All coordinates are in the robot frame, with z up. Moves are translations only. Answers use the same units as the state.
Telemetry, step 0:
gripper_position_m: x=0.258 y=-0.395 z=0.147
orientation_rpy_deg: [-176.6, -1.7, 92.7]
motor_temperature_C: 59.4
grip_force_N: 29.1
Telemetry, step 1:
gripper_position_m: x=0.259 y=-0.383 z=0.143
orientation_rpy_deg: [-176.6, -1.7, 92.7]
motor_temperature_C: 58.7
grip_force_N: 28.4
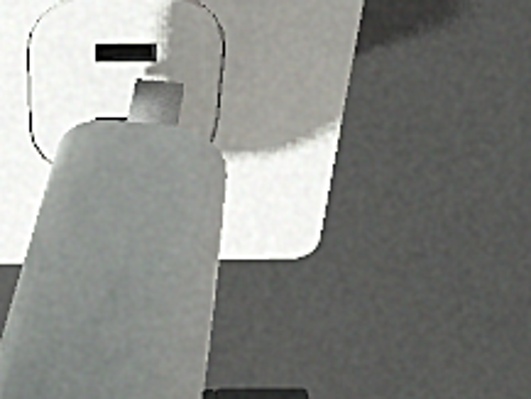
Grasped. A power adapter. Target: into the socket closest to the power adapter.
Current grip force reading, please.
28.4 N
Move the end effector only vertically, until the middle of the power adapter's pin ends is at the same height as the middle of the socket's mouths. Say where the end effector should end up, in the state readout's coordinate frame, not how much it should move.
x=0.259 y=-0.383 z=0.141
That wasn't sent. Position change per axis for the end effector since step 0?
x=0.001 y=0.012 z=-0.004
